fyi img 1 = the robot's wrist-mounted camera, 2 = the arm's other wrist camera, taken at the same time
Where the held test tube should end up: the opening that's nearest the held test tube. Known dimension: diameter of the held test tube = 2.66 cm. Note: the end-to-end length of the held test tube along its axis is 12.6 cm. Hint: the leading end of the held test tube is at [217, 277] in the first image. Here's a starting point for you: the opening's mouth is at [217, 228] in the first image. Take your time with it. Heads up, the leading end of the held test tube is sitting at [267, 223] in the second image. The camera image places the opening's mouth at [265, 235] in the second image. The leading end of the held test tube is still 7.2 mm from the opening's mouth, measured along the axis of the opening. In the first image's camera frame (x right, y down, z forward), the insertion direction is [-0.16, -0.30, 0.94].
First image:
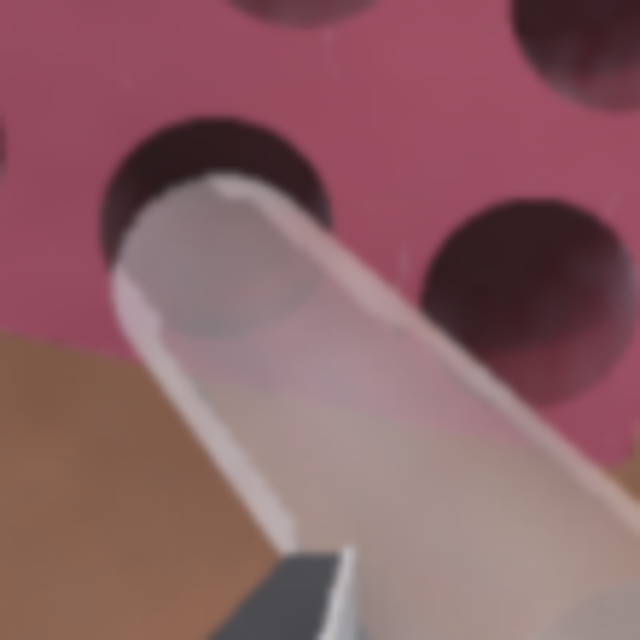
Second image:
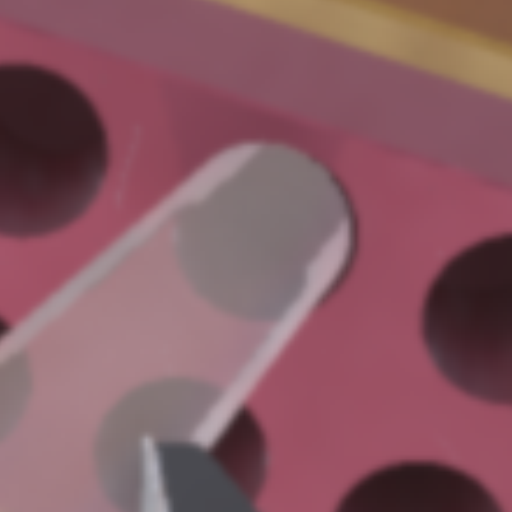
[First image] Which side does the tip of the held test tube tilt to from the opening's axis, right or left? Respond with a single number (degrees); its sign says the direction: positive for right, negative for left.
-14

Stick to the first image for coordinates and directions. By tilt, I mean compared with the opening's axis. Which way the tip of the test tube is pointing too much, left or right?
It points too much to the left.

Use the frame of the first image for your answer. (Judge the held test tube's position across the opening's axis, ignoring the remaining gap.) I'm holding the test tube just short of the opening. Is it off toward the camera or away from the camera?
It's off away from the camera.

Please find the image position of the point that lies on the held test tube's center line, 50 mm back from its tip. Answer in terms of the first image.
[334, 407]

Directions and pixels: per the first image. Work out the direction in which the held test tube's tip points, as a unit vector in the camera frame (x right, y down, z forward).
[-0.40, -0.28, 0.87]

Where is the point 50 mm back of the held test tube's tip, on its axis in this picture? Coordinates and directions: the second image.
[168, 329]

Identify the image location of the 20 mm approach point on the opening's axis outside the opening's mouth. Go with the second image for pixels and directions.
[264, 276]

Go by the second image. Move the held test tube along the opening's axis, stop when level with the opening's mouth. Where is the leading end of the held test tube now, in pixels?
[267, 210]

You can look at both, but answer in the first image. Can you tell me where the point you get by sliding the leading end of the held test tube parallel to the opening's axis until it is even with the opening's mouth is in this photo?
[217, 261]
